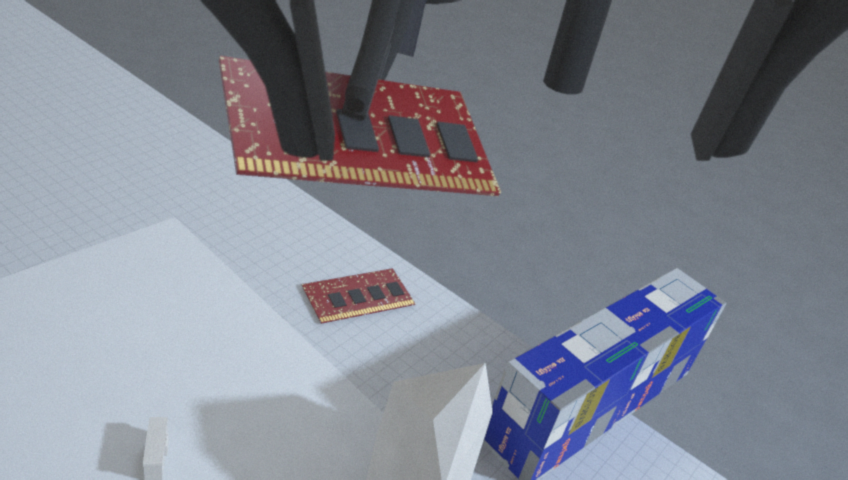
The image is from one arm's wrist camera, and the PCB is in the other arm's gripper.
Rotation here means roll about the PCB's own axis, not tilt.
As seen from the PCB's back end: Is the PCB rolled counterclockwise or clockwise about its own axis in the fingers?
Counterclockwise
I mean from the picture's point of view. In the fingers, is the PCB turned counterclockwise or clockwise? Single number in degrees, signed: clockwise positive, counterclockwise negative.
14
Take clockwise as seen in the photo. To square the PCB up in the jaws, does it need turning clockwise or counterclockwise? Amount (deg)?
14° counterclockwise
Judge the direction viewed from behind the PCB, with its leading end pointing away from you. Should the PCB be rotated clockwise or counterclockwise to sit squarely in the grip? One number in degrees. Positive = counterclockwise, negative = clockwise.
-14
